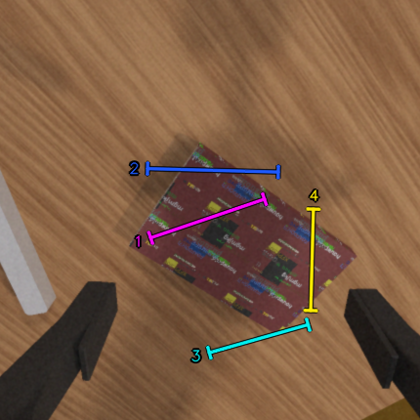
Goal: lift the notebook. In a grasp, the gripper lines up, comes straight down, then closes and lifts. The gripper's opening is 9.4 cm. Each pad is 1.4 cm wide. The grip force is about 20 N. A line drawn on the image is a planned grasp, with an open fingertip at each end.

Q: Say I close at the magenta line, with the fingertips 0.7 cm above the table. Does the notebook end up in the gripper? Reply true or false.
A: false
